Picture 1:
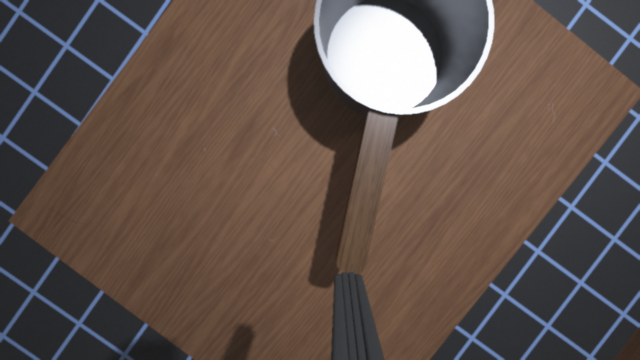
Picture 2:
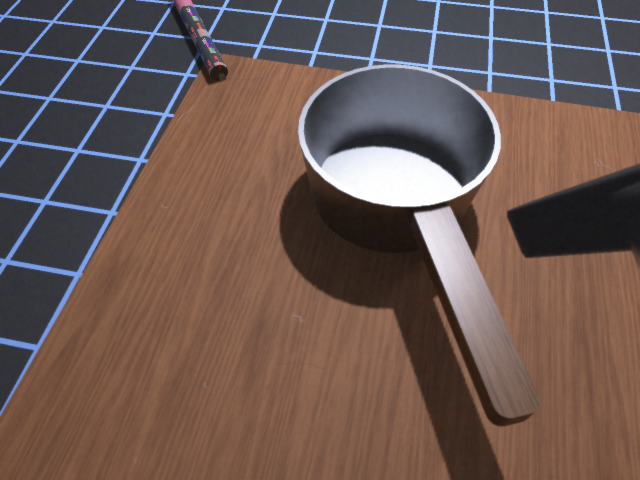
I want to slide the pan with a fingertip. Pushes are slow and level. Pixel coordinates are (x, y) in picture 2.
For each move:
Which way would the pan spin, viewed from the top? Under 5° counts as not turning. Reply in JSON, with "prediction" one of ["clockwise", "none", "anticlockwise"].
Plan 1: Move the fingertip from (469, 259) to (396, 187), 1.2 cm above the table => {"prediction": "none"}
